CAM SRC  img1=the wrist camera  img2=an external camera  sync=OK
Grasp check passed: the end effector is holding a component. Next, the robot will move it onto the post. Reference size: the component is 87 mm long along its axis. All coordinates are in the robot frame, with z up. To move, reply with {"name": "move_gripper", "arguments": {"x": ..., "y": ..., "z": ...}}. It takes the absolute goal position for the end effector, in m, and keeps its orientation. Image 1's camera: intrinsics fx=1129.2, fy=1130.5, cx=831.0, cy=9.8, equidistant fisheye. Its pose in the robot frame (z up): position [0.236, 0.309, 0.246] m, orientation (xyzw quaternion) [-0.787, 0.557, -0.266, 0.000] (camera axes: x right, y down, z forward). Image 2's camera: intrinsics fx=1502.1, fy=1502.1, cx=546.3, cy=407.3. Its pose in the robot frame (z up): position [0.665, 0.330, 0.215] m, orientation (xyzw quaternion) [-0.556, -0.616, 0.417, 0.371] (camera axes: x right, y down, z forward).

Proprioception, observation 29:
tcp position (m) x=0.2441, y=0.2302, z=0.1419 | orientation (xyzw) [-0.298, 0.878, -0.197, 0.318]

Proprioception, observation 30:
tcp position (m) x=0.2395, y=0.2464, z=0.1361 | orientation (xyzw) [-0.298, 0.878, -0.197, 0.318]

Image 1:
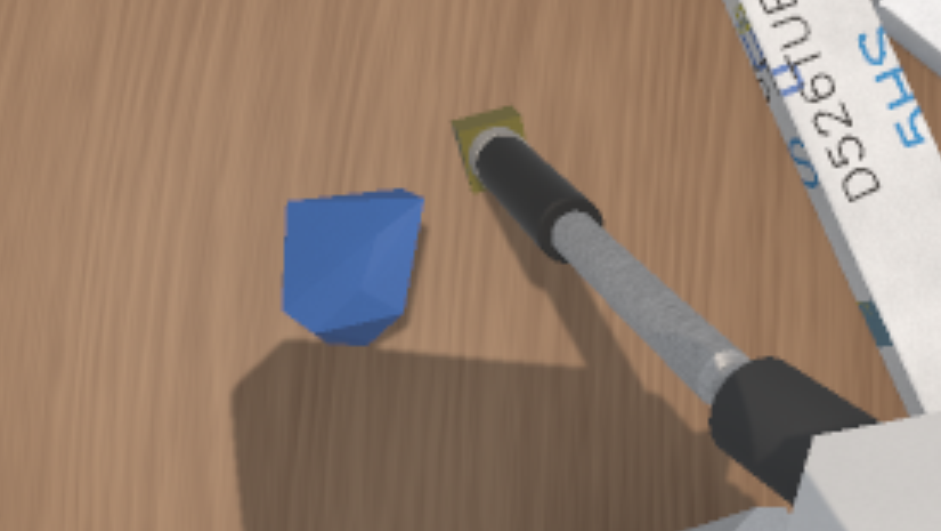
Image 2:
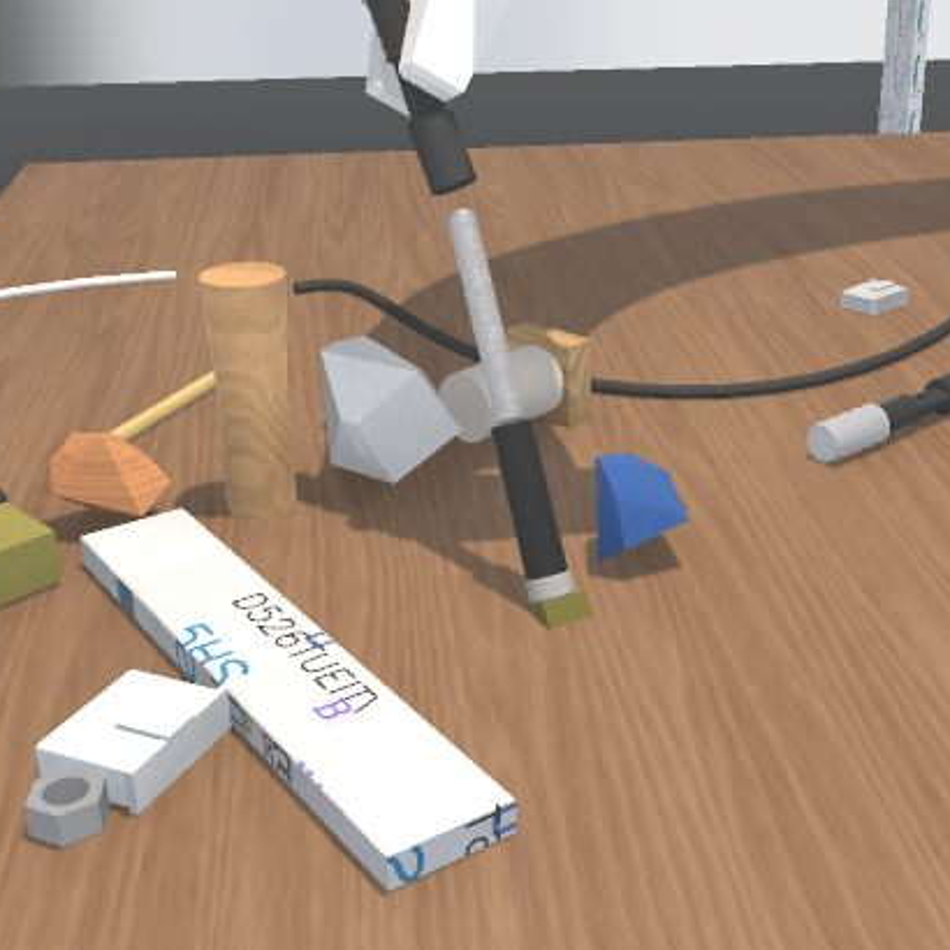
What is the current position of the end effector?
x=0.2395, y=0.2464, z=0.1361
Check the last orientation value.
[-0.298, 0.878, -0.197, 0.318]
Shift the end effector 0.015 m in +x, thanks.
{"name": "move_gripper", "arguments": {"x": 0.2545, "y": 0.2464, "z": 0.1361}}
